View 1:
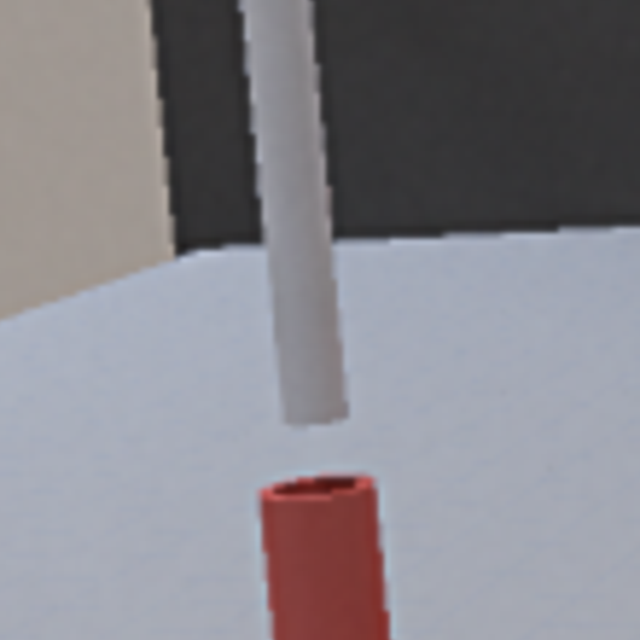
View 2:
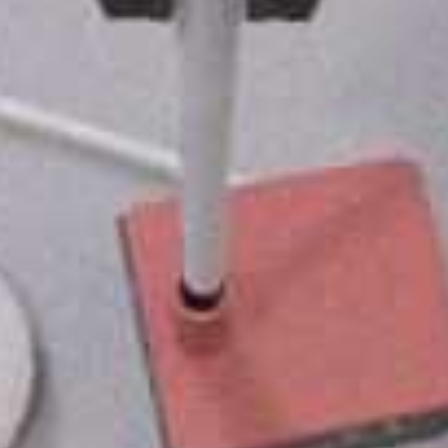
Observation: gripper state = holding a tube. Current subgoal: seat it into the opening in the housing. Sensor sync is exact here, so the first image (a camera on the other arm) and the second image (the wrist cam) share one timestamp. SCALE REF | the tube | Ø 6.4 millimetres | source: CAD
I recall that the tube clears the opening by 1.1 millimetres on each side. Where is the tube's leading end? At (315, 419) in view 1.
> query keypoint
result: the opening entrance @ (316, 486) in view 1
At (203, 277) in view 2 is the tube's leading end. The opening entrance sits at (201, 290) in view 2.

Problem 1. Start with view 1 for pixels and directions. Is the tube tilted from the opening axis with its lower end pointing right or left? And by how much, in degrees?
0 degrees

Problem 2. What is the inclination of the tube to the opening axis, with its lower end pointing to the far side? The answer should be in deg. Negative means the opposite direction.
0

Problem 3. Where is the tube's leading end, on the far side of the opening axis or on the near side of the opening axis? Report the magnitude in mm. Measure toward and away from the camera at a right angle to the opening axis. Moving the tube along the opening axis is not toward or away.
0 mm
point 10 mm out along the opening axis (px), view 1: (306, 384)
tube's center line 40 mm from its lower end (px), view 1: (276, 6)
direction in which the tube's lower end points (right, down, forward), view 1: [0.09, 0.99, 0.06]
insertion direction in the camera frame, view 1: [0.09, 0.99, 0.06]
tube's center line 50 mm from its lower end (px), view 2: (205, 165)
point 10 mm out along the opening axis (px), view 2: (200, 273)
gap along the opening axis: 6 mm
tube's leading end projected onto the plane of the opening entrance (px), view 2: (203, 287)
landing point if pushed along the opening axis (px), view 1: (322, 485)
